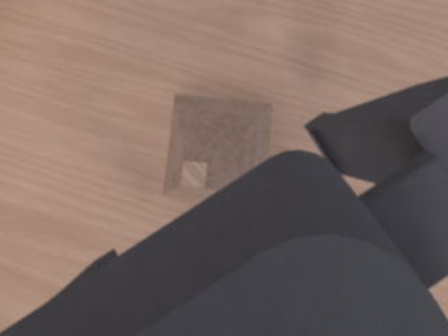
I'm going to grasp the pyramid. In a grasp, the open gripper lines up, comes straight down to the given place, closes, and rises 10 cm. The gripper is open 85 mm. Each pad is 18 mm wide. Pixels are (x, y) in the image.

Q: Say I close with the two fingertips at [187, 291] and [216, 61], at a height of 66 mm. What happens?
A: It's held firmly, and lifts cleanly.
